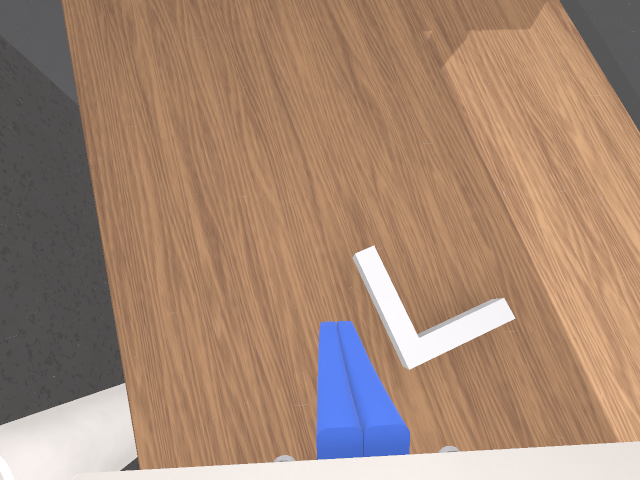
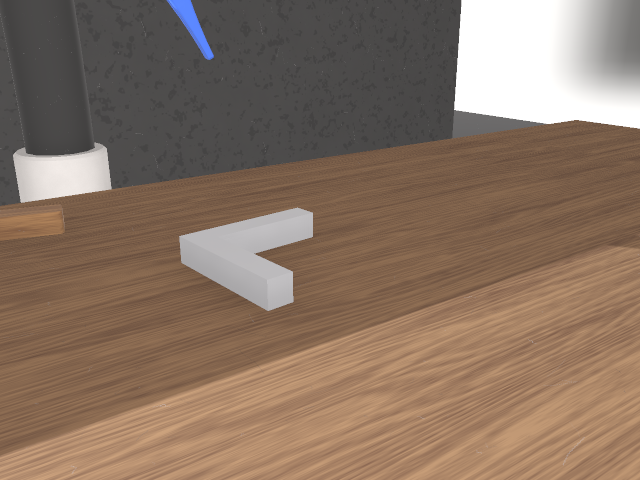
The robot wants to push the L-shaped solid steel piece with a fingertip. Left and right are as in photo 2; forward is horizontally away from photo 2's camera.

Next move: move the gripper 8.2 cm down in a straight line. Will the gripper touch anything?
No.
